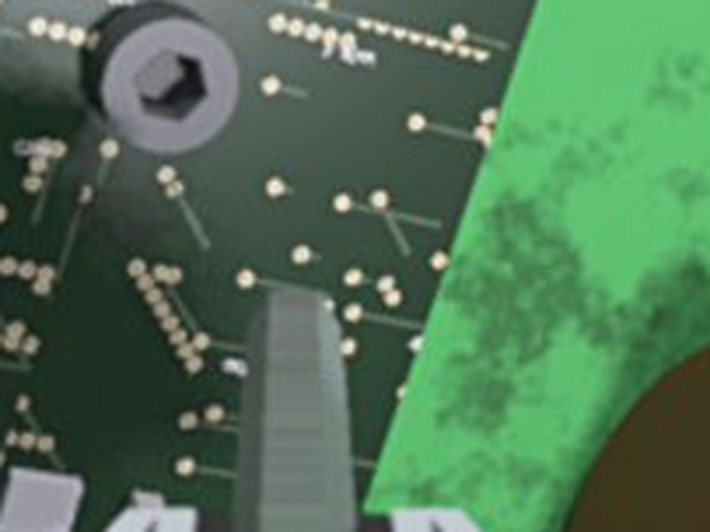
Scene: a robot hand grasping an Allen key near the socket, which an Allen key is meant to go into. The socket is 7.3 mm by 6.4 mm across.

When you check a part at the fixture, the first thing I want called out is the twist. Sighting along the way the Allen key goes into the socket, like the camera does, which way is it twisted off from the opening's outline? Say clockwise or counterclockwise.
counterclockwise

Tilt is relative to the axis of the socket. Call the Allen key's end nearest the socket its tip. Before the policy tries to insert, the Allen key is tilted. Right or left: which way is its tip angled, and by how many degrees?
Right, 15 degrees

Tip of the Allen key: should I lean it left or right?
Left.

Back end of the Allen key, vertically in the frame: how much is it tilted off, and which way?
3°, up

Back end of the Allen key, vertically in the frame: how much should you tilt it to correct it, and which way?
3°, down

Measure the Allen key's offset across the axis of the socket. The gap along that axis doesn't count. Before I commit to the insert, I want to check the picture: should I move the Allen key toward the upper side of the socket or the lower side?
Move it toward the upper side in the picture.

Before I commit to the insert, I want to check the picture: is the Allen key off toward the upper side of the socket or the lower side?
It's off toward the lower side in the picture.

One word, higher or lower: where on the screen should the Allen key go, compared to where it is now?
higher
